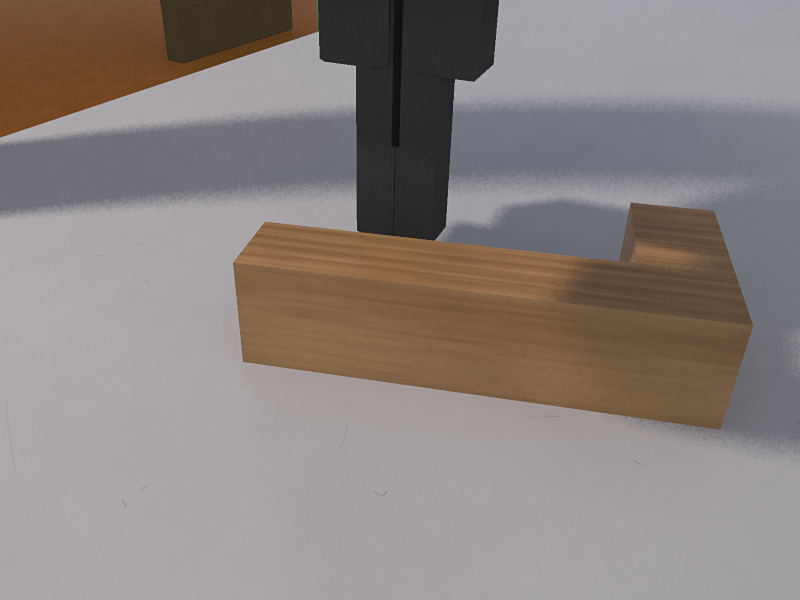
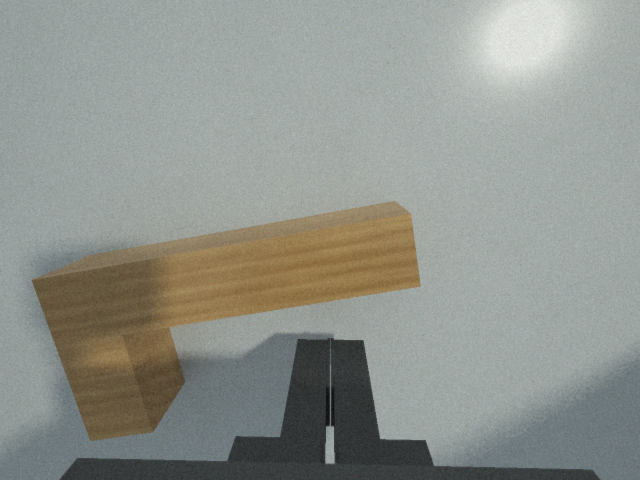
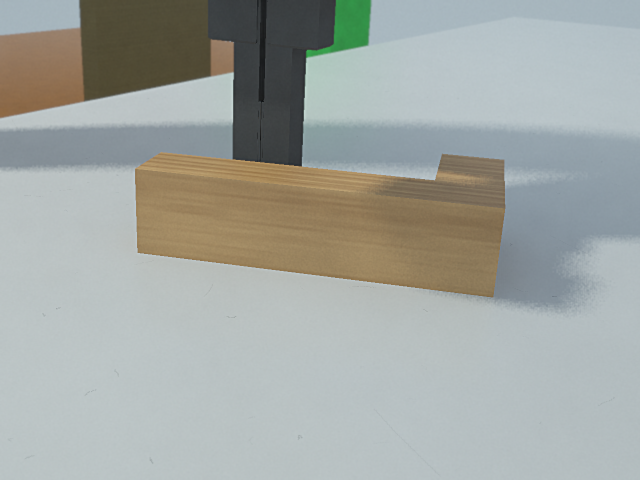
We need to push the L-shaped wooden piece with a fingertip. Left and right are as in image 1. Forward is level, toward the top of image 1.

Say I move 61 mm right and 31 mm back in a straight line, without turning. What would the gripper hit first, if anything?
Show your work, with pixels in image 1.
Path of the gripper's tip: [401, 233] to [608, 286]
Height above the table: 20 mm to 20 mm
After 61 mm, a finger hits the L-shaped wooden piece at [636, 239].
Answer: The L-shaped wooden piece
